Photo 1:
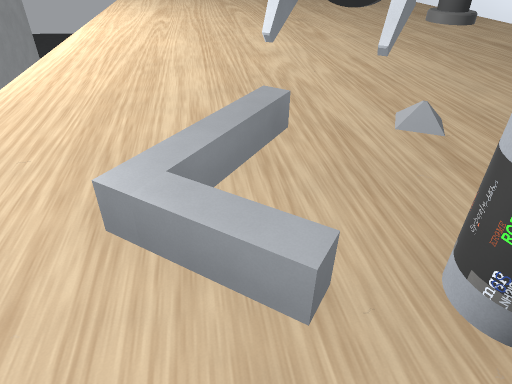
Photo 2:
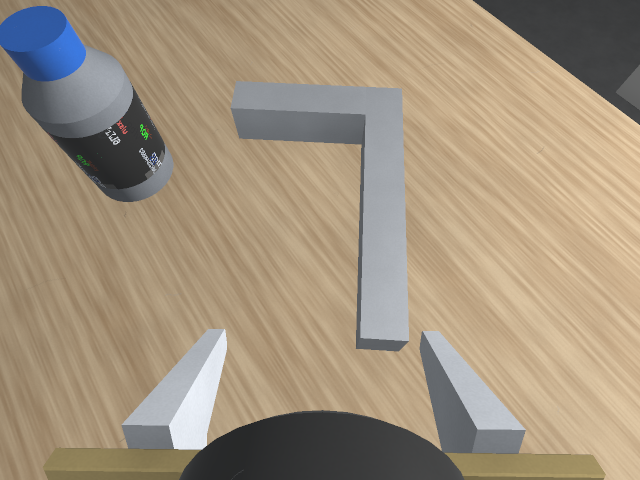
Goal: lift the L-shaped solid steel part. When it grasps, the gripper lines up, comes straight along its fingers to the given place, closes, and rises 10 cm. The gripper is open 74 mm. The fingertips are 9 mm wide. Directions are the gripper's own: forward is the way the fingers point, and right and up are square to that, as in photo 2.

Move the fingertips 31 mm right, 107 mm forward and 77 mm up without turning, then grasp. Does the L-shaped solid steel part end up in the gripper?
No.
